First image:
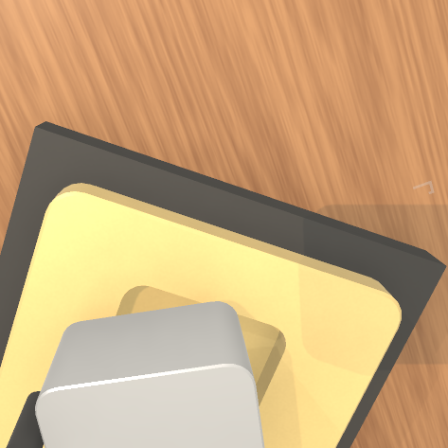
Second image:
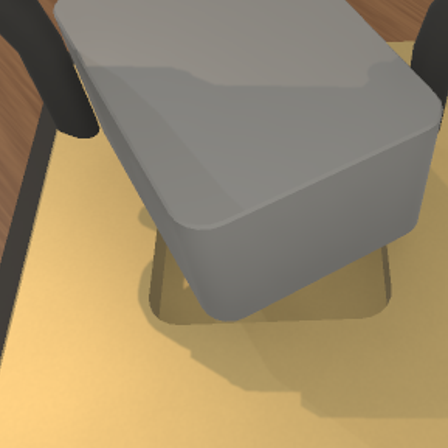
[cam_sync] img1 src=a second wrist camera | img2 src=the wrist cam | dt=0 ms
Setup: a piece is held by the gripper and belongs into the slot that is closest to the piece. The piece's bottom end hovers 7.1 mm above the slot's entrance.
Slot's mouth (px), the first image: [174, 397]
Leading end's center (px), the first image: [165, 409]
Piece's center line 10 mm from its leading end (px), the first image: [164, 437]
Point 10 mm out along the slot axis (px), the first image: [175, 423]
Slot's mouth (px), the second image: [271, 194]
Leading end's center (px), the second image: [254, 167]
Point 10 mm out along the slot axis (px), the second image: [267, 160]
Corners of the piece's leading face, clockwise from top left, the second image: [95, 117], [281, 45], [430, 223], [216, 333]
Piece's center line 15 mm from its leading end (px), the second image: [245, 109]
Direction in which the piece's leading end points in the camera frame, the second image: [-0.02, 0.52, 0.86]
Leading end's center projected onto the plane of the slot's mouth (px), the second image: [257, 191]
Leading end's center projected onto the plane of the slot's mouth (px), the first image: [165, 392]

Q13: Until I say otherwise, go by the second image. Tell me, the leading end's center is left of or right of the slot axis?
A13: Left

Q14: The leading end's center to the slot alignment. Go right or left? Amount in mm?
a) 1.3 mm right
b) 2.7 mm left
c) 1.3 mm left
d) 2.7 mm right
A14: d

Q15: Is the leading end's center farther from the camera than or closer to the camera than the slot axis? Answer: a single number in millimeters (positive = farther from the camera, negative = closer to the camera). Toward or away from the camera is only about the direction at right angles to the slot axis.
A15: 1.1

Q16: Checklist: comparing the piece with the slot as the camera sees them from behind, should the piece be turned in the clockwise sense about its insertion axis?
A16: Yes

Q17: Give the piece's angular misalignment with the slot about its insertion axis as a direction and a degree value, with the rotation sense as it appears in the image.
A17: anticlockwise 28.6 deg

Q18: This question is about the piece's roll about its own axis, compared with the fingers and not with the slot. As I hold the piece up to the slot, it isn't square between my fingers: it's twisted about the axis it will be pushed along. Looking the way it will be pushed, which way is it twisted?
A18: Counterclockwise

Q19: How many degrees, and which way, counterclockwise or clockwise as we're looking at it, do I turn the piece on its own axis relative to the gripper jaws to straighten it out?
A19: 31.4 degrees clockwise

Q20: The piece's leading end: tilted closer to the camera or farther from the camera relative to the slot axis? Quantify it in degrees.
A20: 0.0°

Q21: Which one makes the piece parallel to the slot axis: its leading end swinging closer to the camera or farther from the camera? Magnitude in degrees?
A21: 0.0°

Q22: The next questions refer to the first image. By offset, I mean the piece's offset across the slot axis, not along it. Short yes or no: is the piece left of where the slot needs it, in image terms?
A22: Yes

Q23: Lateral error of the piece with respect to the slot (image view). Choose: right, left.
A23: Left
